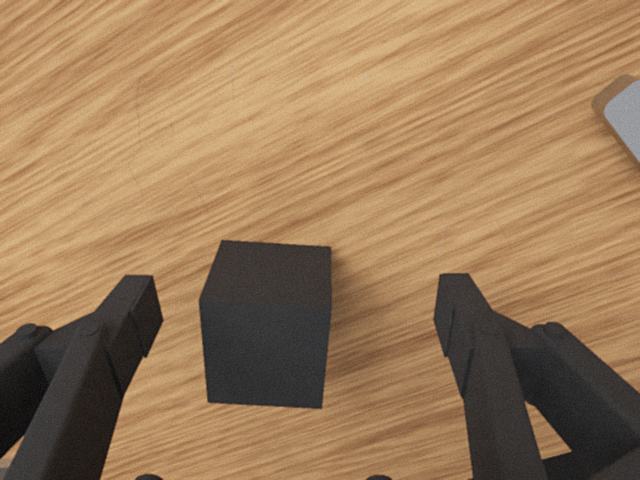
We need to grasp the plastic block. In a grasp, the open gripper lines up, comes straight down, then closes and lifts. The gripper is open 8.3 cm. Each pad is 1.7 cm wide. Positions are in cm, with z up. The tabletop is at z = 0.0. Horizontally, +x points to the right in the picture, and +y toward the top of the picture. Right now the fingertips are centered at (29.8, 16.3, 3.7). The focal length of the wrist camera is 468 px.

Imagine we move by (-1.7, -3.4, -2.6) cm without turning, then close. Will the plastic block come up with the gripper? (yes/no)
yes
